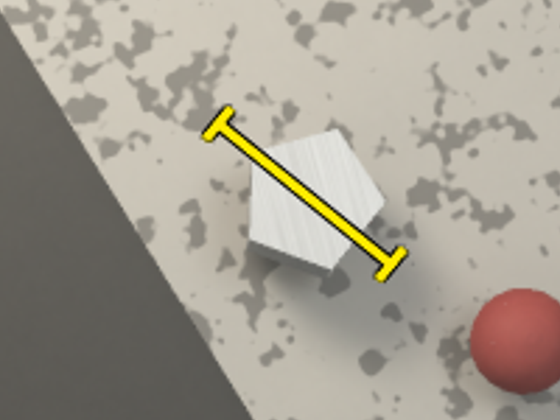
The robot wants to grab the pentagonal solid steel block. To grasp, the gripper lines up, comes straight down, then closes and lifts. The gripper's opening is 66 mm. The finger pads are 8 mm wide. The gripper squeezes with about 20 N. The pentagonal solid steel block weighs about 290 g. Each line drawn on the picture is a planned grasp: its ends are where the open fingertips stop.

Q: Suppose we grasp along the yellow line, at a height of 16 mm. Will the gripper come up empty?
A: No.
